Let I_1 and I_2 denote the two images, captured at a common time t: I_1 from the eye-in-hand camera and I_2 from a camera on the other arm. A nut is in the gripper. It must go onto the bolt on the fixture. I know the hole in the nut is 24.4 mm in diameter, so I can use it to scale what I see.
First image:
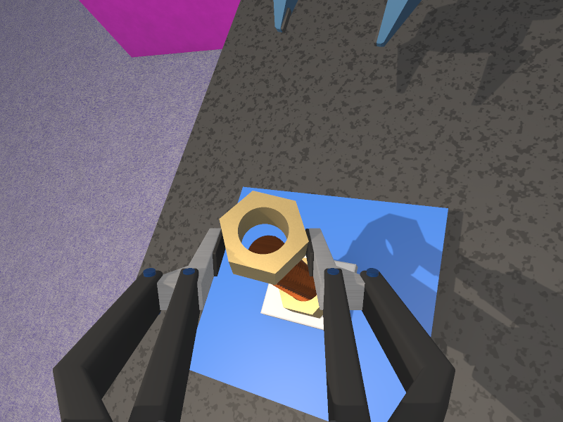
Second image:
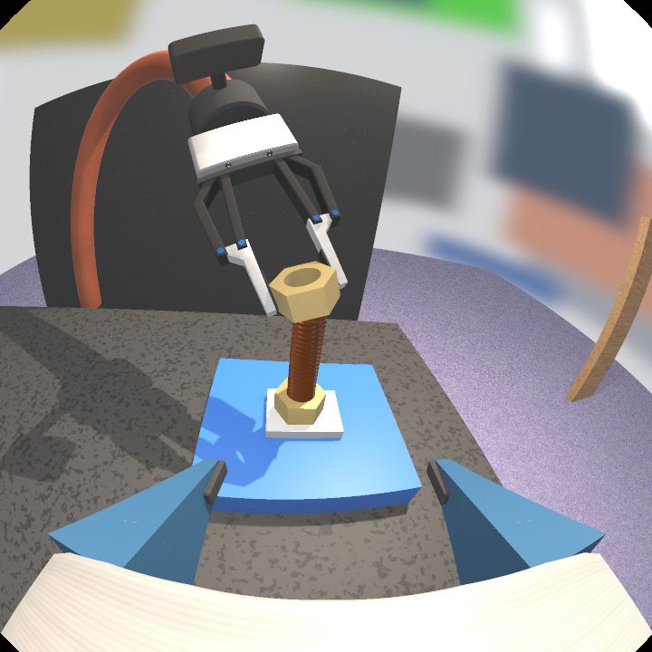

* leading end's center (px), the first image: x=264, y=245
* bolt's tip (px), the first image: x=265, y=254
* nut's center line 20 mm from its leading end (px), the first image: x=263, y=230
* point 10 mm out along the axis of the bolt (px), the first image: x=257, y=249
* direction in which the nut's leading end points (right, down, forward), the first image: [0.00, 0.43, 0.90]
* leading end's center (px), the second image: x=308, y=303
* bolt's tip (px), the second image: x=310, y=313
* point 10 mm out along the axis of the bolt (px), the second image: x=312, y=300
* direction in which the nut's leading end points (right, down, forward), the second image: [0.17, 0.76, 0.63]
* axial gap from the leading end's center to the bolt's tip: 9.2 mm
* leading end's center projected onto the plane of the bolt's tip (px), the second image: x=307, y=315
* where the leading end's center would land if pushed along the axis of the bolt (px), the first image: x=270, y=250

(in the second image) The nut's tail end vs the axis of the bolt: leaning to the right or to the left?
left

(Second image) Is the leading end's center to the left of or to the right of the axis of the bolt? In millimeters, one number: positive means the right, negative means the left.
-2.2

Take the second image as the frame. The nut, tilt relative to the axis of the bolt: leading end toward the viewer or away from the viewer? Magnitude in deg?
away, 10°

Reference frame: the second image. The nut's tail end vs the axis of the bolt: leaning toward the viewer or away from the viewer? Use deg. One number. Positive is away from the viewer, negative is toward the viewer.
-10

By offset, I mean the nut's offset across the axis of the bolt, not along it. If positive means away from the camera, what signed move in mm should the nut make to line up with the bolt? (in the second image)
+3.4 mm

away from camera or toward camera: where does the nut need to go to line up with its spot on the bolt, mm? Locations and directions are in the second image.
away from camera, 3.4 mm
